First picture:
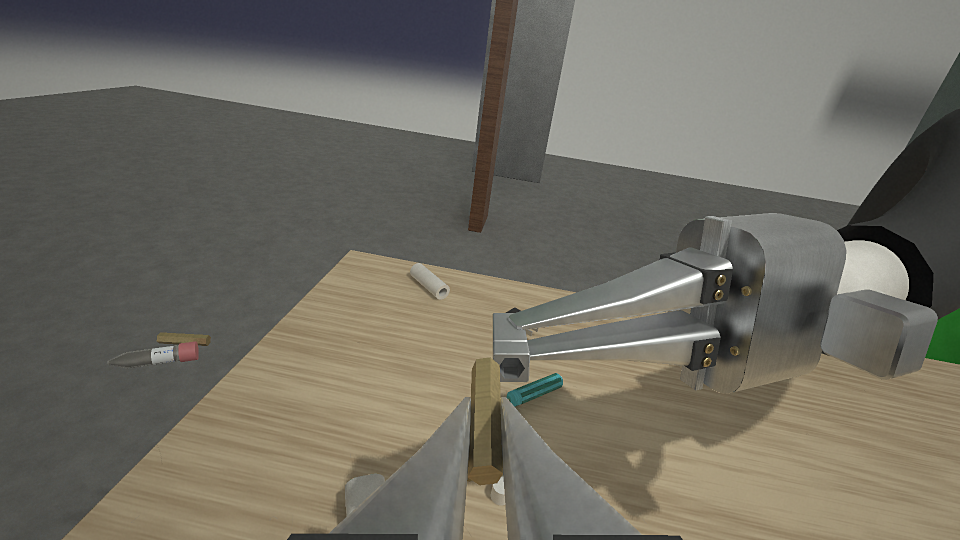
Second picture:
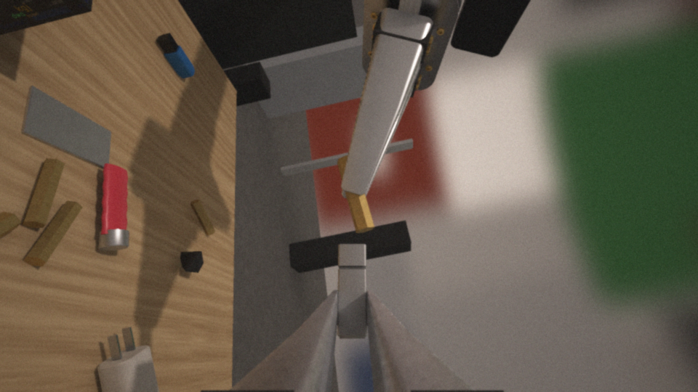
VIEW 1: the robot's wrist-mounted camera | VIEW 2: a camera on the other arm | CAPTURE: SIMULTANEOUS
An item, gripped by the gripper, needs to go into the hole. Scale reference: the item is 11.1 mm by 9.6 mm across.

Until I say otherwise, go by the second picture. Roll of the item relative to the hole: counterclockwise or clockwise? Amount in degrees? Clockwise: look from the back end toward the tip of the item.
11° counterclockwise
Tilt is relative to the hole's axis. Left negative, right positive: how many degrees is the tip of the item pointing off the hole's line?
15°
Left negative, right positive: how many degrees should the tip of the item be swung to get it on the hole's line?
-15°
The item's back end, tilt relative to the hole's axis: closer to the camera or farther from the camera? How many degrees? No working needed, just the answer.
1° closer
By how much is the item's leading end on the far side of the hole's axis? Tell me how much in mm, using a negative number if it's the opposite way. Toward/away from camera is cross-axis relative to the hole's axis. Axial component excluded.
11
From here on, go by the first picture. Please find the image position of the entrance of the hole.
(511, 368)
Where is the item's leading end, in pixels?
(485, 367)
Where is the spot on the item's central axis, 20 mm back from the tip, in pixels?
(485, 408)
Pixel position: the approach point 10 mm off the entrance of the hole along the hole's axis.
(512, 381)
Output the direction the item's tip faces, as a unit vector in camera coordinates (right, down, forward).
[0.00, -0.54, 0.84]
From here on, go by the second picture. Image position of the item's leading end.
(365, 230)
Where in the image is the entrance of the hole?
(352, 246)
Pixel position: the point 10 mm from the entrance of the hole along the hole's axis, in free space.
(352, 227)
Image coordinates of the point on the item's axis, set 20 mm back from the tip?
(356, 197)
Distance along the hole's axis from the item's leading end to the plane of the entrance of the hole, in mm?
11 mm
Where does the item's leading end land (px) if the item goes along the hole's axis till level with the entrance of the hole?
(365, 250)
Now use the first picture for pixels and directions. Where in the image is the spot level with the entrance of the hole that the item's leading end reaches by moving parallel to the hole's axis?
(485, 352)
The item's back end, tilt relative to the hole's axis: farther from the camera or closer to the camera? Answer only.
Farther
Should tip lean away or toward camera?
away
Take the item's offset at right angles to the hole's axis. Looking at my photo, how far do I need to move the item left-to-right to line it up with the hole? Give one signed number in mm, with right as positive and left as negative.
+10 mm
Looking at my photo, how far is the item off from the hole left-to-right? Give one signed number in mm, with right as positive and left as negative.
-10 mm
